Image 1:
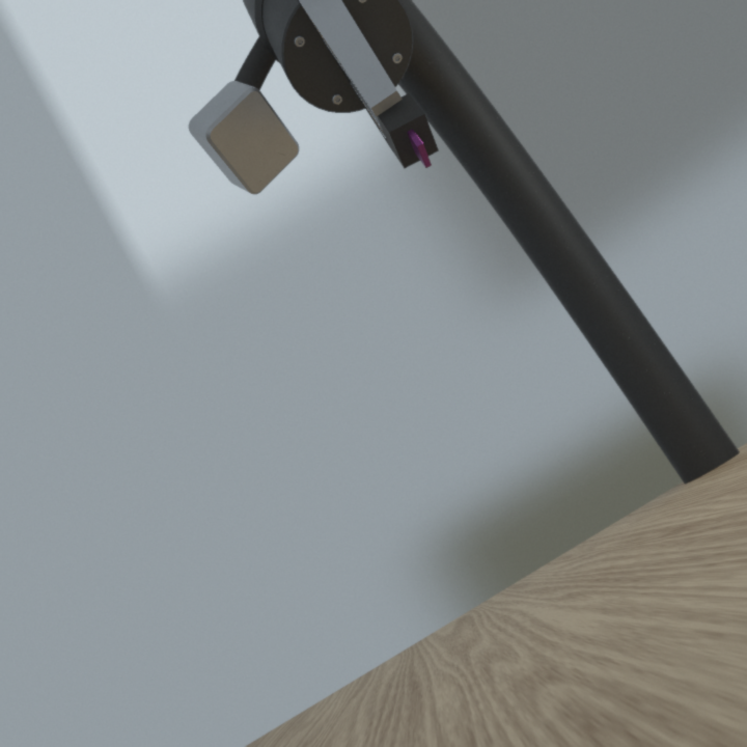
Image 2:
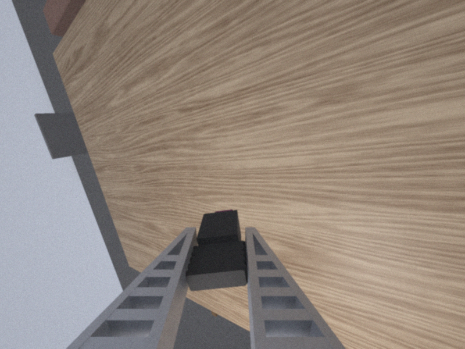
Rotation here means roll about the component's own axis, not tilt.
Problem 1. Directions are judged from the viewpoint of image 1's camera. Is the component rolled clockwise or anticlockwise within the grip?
Clockwise
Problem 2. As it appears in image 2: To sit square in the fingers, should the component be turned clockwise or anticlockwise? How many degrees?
8° clockwise
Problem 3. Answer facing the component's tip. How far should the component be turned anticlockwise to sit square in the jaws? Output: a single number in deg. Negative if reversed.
8
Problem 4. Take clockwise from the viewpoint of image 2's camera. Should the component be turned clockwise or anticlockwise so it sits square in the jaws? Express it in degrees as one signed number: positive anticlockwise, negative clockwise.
-8
